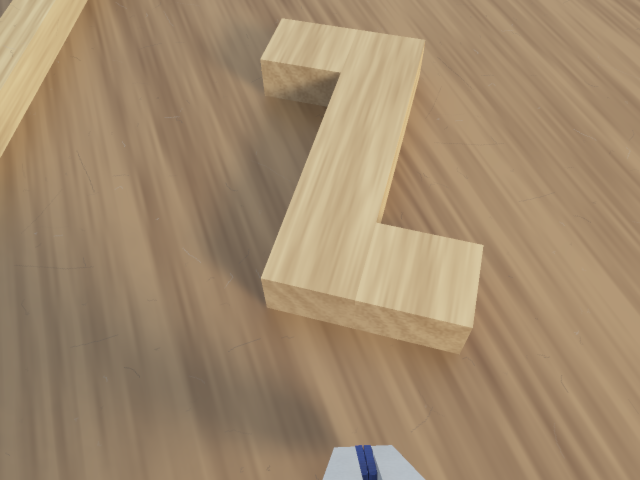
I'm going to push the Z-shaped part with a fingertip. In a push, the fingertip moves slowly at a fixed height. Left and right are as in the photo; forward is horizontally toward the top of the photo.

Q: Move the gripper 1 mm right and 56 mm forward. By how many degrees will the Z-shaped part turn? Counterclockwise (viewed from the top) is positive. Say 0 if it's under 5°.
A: 0

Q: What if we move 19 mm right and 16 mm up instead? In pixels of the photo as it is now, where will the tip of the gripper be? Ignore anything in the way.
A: (444, 447)
